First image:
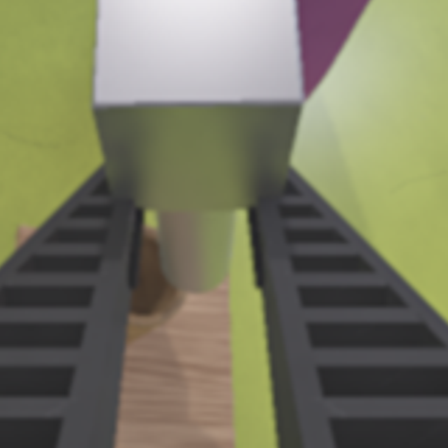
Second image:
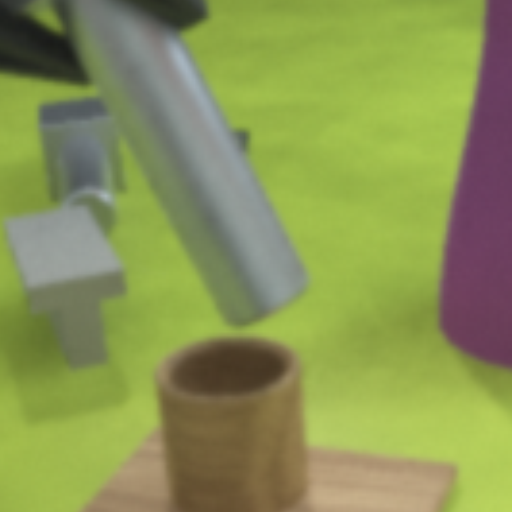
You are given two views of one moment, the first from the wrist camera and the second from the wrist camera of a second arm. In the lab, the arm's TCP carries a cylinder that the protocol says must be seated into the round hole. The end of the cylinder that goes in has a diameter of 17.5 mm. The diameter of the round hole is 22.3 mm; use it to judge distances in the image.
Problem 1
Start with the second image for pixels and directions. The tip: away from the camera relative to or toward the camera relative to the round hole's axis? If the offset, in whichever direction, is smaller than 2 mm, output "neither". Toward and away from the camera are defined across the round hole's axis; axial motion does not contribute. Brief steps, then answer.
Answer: The second image: tip at (270, 306), round hole at (227, 365)
The first image: tip at (196, 261), round hole at (142, 272)
Let g be the gap along the axis, d the offset away from the second image's camera, and s the offset to the right in the second image
s ≈ 8.8 mm
In the second image it looks 9.8 mm out along the axis: 0.9 g + 0.44 d - 0.01 s = 9.8
In the first image it looks 6.1 mm across the axis (down is positive): -0.95 d + 0.31 s = 6.1
Solving: g = 12.7 mm, d = -3.5 mm
=> Toward

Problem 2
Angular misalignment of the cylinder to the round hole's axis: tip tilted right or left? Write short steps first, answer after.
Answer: Tip at (270, 306)
50 mm back along its center line: (136, 57)
If it were straight, that would be at (245, 29)
The difference has a component of 113.3 px left
At about 5.88 px/mm, that's 113.3 / 5.88 = 19.3 mm
Its rear end leans asin(19.3 / 50) = 23° that way, so its tip points right
=> Right

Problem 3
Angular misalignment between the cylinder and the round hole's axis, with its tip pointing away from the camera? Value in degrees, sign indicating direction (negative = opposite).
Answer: -11

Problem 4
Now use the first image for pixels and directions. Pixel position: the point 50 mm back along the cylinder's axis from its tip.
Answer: (196, 177)

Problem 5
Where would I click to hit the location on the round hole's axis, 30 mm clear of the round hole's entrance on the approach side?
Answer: (190, 234)

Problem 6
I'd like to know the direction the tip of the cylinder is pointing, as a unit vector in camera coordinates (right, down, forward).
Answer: [0.00, 0.46, 0.89]

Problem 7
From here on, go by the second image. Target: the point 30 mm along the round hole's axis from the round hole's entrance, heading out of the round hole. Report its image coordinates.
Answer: (211, 212)

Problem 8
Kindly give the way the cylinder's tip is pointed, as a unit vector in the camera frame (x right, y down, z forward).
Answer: [0.48, 0.86, 0.20]

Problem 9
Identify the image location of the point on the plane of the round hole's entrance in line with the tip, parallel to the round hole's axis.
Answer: (275, 369)

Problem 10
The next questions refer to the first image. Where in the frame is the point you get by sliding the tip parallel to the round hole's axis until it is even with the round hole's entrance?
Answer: (175, 275)
